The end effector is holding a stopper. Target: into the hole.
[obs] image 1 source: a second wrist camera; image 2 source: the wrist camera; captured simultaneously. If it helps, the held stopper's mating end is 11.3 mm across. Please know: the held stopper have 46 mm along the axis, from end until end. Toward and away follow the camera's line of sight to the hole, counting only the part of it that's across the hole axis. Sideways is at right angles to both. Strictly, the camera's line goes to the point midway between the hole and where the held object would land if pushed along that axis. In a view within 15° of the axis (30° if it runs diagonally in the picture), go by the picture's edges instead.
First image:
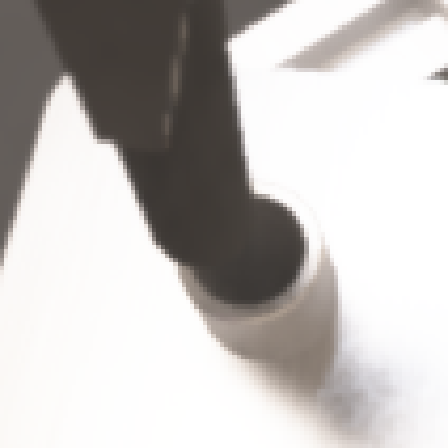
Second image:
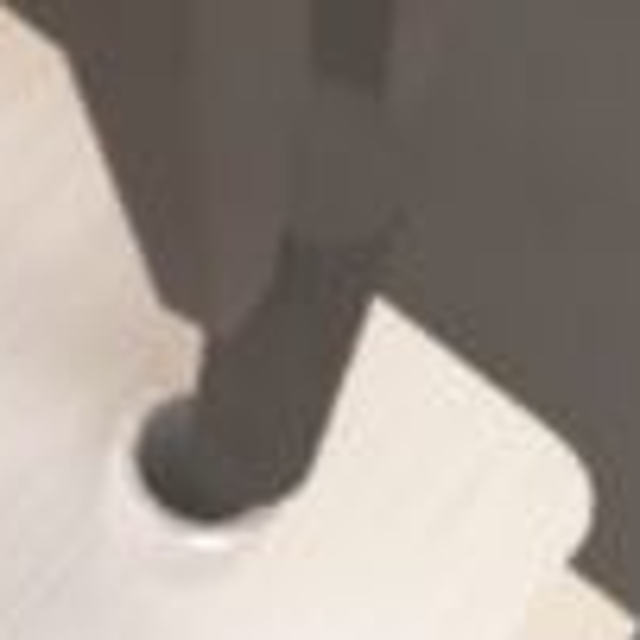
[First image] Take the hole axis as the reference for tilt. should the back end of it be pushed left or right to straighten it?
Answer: left

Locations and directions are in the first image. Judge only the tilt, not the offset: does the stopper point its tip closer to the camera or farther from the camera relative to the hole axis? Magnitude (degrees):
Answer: farther, 3°

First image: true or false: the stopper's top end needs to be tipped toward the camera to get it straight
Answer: false

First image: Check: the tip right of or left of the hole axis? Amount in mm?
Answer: left, 3 mm

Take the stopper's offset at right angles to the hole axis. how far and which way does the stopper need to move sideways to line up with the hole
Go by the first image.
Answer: 3 mm right

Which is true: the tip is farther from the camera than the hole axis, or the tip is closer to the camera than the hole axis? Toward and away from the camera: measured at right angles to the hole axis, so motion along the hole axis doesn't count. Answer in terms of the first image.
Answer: farther

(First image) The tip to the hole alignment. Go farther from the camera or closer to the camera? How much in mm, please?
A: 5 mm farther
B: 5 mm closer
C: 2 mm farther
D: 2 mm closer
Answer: D
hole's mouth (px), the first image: (248, 248)
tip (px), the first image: (201, 216)
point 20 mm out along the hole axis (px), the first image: (205, 159)
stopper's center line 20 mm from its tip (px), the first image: (175, 120)
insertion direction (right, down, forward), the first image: [0.23, 0.52, 0.82]
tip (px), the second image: (251, 448)
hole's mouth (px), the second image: (204, 457)
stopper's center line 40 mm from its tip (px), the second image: (314, 203)
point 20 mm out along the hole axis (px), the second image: (249, 366)
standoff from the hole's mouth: 7 mm
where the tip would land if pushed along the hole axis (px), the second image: (235, 479)
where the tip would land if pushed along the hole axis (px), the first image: (217, 247)
